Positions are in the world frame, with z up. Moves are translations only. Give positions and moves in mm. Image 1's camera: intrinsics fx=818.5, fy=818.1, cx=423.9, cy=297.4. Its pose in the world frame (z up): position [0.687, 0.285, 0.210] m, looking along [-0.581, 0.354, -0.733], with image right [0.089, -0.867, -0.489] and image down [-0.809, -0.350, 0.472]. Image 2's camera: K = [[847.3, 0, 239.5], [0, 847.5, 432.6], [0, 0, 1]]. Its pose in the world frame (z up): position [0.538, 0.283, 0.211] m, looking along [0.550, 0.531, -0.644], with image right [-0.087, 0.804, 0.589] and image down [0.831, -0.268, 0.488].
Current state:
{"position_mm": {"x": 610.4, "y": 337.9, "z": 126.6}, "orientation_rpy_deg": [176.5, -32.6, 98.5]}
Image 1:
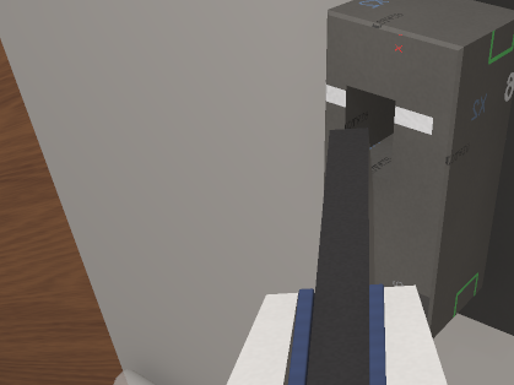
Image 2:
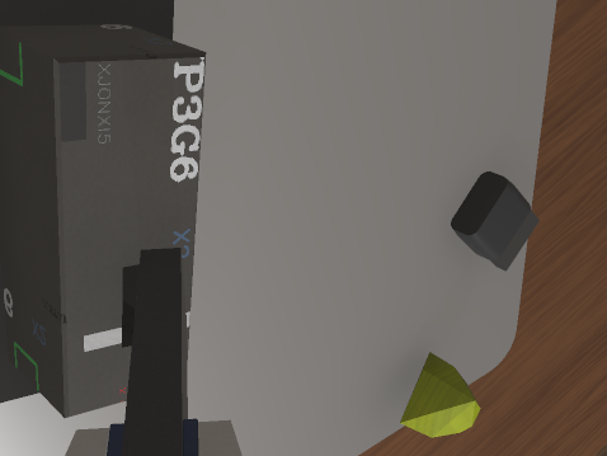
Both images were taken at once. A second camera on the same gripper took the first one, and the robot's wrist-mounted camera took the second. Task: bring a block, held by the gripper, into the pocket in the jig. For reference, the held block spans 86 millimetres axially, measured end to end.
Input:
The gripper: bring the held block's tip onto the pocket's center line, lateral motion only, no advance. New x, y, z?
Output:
{"x": 616.0, "y": 335.5, "z": 126.6}
